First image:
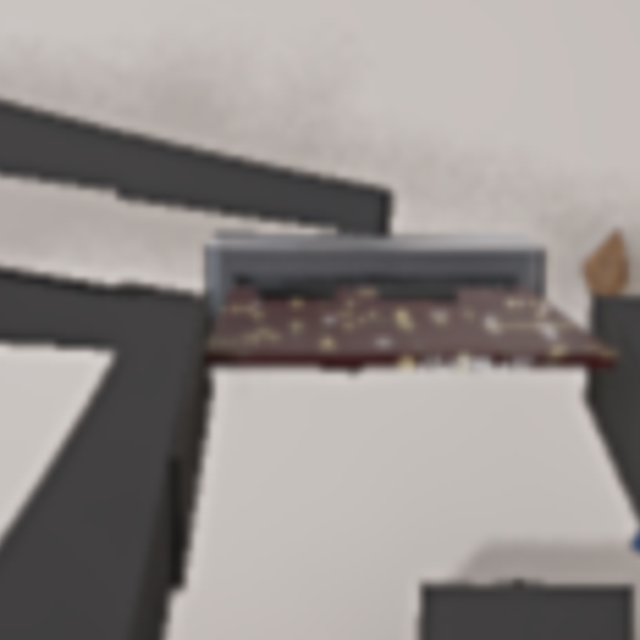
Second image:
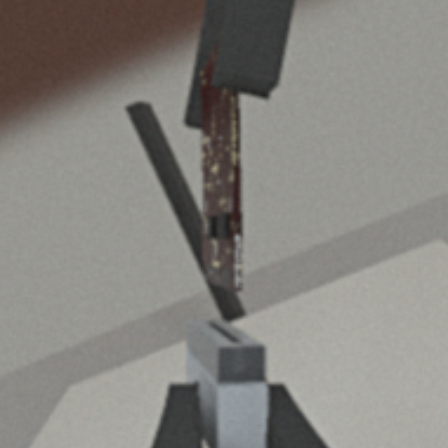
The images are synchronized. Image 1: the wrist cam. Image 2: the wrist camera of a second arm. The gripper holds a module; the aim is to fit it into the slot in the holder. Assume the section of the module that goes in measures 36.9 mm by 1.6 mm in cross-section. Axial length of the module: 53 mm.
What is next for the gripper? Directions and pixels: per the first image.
It's lined up and straight, so guide it straight in.
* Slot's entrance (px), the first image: (376, 284)
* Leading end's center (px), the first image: (381, 293)
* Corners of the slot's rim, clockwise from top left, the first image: (234, 275), (518, 276), (518, 292), (233, 290)
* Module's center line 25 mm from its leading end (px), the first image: (393, 320)
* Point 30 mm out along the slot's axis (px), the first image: (390, 314)
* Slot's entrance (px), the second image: (220, 330)
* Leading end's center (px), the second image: (220, 284)
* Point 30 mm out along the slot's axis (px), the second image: (219, 194)
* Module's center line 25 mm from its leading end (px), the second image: (219, 171)
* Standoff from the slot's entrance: 10 mm
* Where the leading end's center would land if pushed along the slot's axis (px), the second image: (220, 330)
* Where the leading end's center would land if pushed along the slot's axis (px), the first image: (376, 284)
